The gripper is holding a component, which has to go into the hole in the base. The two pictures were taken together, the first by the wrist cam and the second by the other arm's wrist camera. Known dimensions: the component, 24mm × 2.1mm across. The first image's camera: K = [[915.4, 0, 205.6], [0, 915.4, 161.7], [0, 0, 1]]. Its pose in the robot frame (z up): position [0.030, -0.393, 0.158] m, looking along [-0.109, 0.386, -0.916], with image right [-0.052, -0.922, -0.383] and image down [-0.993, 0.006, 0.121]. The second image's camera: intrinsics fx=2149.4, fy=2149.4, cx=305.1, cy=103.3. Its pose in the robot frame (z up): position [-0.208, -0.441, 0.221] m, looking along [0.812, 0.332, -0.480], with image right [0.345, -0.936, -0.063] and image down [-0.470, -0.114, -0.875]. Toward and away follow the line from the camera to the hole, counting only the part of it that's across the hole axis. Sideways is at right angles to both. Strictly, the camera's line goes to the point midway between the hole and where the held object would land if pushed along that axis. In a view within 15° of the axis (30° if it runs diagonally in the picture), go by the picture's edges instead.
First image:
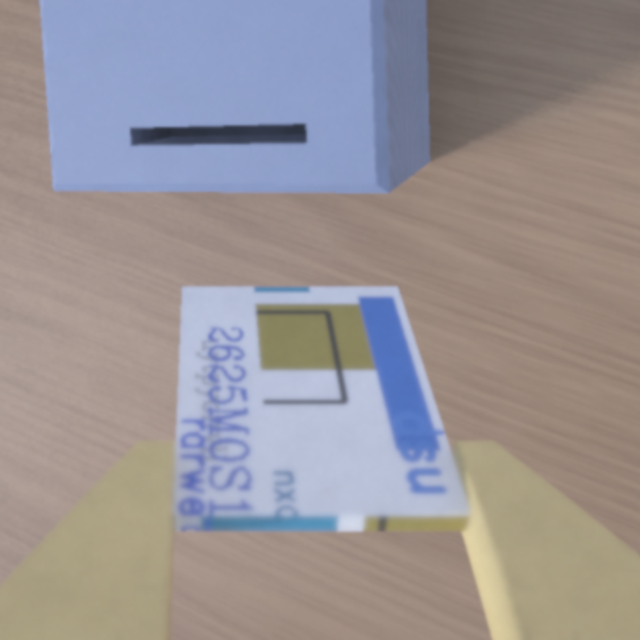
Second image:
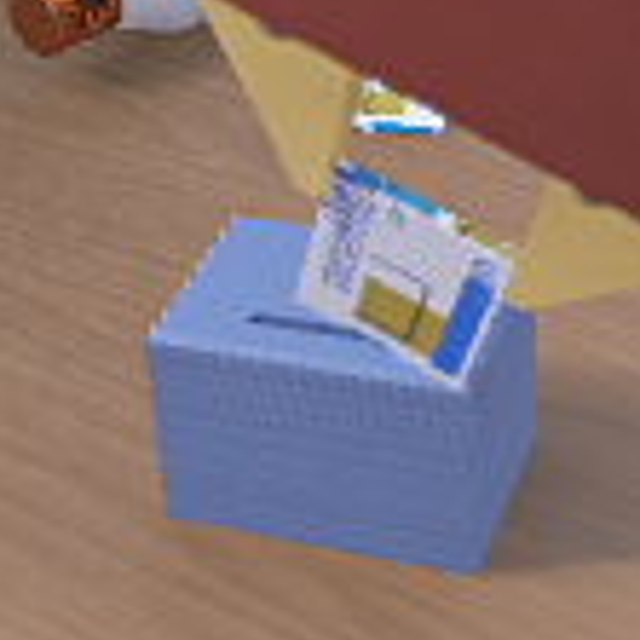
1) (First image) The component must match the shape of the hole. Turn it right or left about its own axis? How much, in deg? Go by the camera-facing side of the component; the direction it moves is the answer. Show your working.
Across its leading end, its midline runs from (182, 293) to (396, 293)
Matched to the hole, that would run from (183, 304) to (396, 282)
So it's rolled about 7° right
=> Left, 7°

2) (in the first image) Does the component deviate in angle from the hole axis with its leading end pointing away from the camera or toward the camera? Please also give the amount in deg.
Away, 10°

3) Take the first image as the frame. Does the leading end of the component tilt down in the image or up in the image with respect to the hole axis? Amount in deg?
Up, 28°

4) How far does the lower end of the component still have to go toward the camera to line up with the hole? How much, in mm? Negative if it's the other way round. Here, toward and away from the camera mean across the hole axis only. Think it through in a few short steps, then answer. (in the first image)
The first image: leading end at (289, 293), hole at (215, 135)
The second image: leading end at (379, 339), hole at (332, 330)
Let g be the gap along the axis, d the offset away from the first image's camera, and s the offset downward in the first image
s ≈ 20.8 mm
In the first image it looks -3.8 mm out along the axis: 0.39 g + 0.9 d - 0.21 s = -3.8
In the second image it looks -1.5 mm out along the axis: 0.82 g - 0.04 d - 0.57 s = -1.5
Solving: g = 12.4 mm, d = -4.7 mm
=> -4.7
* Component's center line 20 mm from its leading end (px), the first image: (306, 419)
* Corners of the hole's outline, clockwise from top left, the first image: (129, 127), (306, 123), (307, 143), (130, 145)
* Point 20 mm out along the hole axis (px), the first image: (145, 152)
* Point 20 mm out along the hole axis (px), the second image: (324, 207)
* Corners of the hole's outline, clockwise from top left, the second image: (254, 312), (419, 338), (413, 348), (248, 322)
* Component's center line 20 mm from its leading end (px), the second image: (407, 261)
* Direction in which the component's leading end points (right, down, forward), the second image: [-0.14, 0.56, 0.82]
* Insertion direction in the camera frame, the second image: [0.06, 0.88, 0.48]
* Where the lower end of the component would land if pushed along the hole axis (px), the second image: (383, 417)
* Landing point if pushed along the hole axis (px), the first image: (319, 268)

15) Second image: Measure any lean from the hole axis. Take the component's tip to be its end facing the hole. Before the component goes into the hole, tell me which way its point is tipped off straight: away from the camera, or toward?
Away

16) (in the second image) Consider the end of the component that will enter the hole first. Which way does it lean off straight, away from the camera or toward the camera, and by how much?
Away from the camera, 27°
